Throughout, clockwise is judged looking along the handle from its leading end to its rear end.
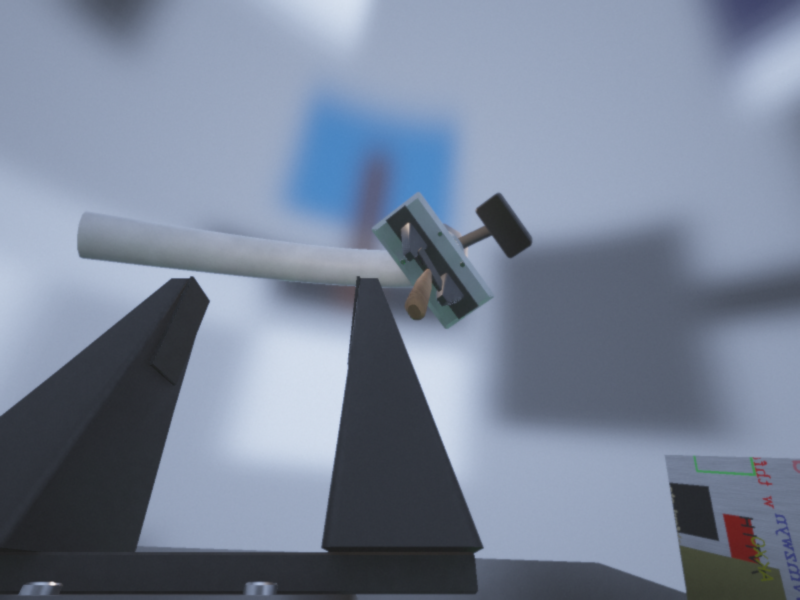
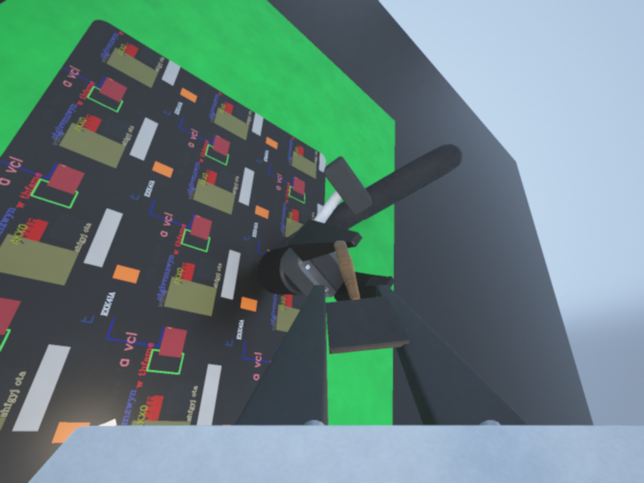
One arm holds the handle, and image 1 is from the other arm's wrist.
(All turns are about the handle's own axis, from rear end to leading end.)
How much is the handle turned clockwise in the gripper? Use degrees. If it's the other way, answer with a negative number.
6

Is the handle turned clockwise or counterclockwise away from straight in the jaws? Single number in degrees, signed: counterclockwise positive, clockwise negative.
-6

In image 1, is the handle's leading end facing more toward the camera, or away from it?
toward
